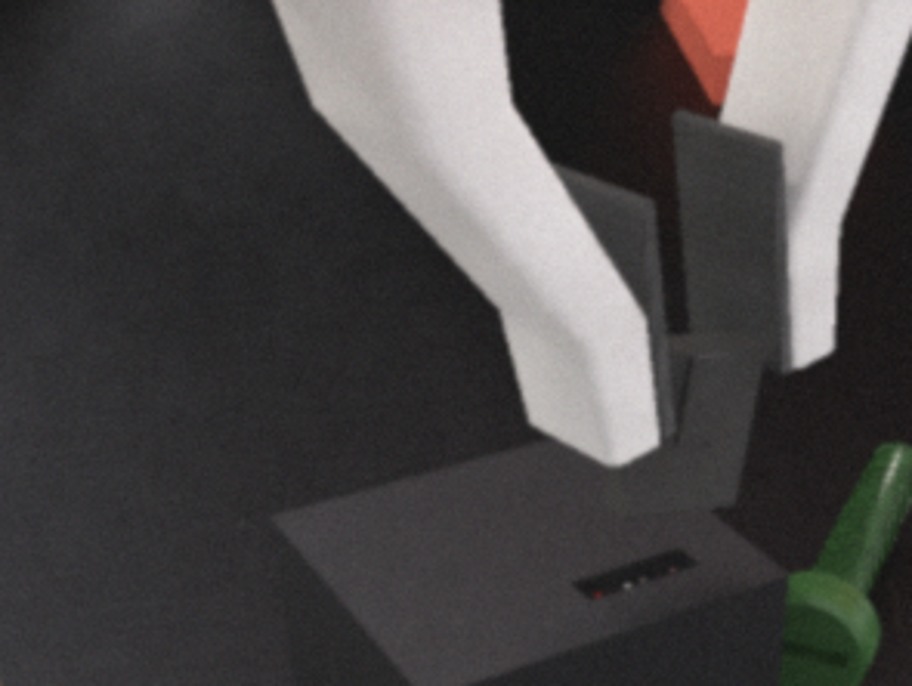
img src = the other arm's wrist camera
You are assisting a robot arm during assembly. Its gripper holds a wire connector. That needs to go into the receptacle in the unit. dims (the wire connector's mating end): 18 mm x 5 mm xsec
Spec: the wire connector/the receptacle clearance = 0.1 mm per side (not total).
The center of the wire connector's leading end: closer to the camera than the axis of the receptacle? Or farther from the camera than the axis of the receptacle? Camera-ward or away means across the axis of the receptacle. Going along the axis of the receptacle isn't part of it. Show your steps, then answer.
Leading end at [669, 504], receptacle at [636, 573]
Gap along the axis ≈ 9.7 mm
Pushed straight in, it lands at [667, 563]
Its miss has a component of 11.4 px farther from the camera
Scale that way ≈ 3.86 px/mm
Offset = 11.4 / 3.86 = 3.0 mm
Final answer: Farther
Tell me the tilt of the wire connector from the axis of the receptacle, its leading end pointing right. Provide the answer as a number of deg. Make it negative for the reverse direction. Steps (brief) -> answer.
Leading end at [669, 504]
20 mm back along its center line: [693, 370]
If it were straight, that would be at [674, 371]
The difference has a component of 18.8 px right
At about 7.64 px/mm, that's 18.8 / 7.64 = 2.5 mm
Its rear end leans asin(2.5 / 20) = 7° that way, so its leading end points left
Final answer: -7
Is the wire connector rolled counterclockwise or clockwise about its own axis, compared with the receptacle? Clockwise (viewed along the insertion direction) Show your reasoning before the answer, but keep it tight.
Across its leading end, its midline runs from [611, 510] to [725, 497]
Matched to the receptacle, that would run from [614, 513] to [722, 494]
So it's rolled about 6° clockwise
Final answer: Clockwise
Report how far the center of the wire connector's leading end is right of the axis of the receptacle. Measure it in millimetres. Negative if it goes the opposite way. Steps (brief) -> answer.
Leading end at [669, 504], receptacle at [636, 573]
Gap along the axis ≈ 9.7 mm
Pushed straight in, it lands at [667, 563]
Its miss has a component of 31.0 px right
Scale that way ≈ 7.1 px/mm
Offset = 31.0 / 7.1 = 4.4 mm
Final answer: 4.4
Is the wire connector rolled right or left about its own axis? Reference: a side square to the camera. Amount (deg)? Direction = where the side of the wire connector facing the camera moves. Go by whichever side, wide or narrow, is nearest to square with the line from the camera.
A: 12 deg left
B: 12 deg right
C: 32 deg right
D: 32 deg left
C
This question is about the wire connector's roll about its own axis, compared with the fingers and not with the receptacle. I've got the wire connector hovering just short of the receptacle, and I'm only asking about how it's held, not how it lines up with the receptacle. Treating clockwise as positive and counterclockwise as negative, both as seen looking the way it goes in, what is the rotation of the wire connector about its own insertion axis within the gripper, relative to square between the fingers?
15°
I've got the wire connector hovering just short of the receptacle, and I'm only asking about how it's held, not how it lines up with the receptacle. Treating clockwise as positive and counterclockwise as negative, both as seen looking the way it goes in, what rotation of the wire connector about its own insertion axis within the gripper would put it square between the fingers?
-15°
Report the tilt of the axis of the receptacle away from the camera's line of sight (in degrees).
57 deg
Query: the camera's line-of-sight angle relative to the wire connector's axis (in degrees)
62 deg
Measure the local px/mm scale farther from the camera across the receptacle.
3.9
